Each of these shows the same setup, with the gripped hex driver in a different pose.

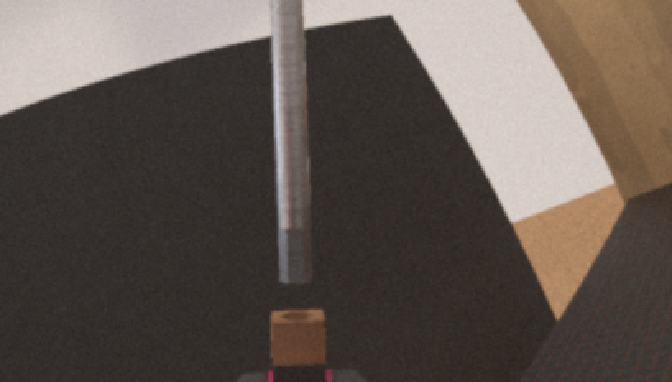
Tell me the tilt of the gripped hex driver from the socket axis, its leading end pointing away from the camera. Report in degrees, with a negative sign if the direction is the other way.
0
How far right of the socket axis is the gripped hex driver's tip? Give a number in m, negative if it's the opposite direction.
0.000
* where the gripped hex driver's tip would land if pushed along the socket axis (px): (297, 315)

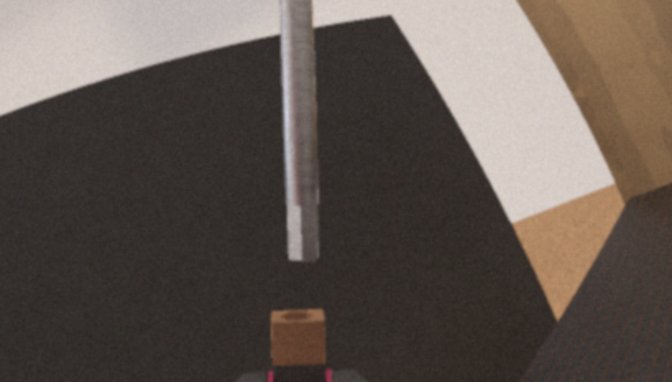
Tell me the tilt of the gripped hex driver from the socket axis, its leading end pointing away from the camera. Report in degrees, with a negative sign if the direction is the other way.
2
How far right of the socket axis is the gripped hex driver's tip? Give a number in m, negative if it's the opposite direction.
0.002
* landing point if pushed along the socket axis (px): (305, 315)

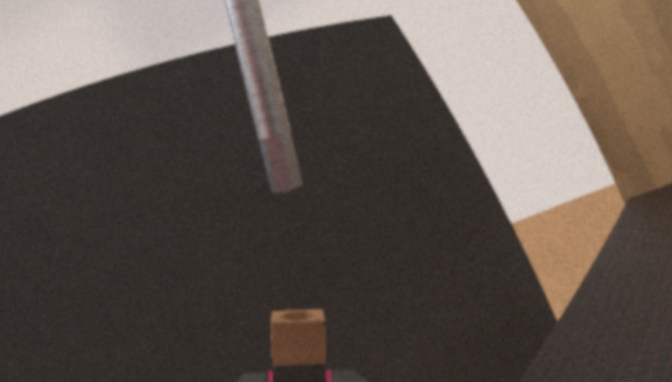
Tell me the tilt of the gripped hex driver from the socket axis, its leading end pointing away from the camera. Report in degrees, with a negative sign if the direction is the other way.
8
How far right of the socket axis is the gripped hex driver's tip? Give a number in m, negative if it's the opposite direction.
-0.001
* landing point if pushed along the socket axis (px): (292, 314)

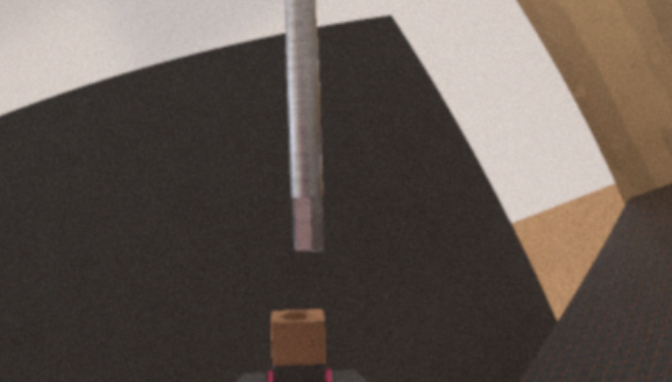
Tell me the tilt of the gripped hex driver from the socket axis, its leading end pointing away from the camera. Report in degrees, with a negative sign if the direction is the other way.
0
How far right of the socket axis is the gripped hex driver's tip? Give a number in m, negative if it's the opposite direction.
0.002
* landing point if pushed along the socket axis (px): (310, 311)

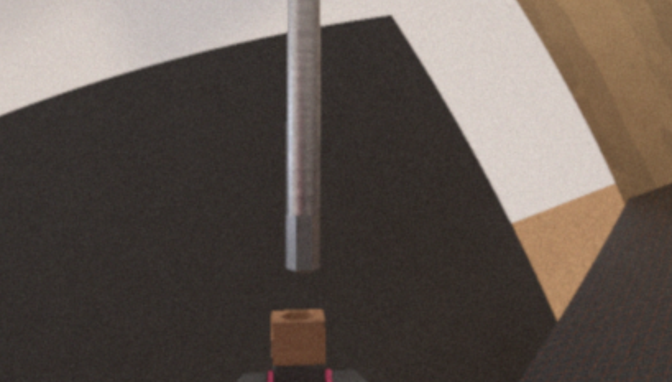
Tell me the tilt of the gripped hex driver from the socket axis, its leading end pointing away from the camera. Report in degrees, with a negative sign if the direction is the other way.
1
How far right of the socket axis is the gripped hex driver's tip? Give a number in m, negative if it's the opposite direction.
0.001
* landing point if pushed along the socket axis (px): (304, 316)

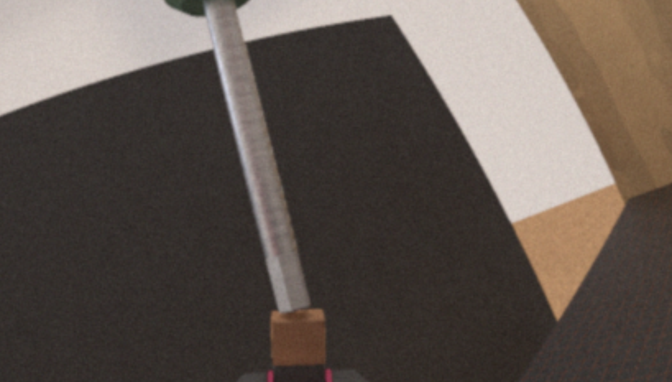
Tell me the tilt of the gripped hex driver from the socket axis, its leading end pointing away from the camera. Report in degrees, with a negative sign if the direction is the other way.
-8
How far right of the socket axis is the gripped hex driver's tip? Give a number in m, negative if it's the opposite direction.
0.000
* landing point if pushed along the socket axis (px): (296, 322)

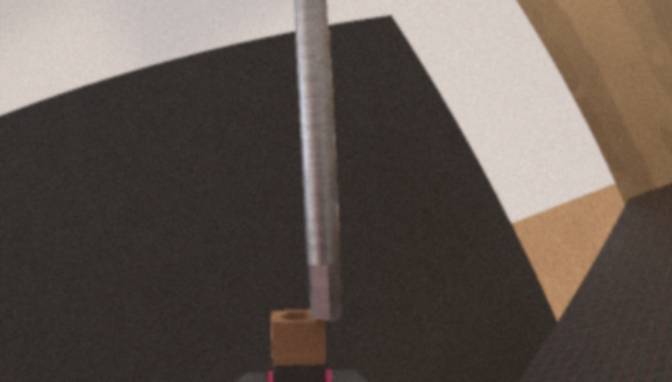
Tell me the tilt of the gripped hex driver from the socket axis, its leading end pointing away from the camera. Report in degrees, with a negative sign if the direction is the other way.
-1
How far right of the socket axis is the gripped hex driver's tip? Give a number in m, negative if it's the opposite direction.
0.005
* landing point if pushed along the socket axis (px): (326, 319)

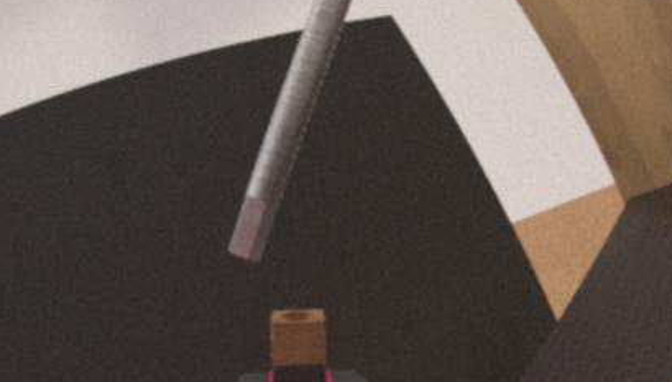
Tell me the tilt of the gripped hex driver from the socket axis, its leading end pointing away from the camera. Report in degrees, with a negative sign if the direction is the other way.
1
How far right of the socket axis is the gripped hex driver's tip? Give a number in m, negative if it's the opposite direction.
-0.009
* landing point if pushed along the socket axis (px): (247, 329)
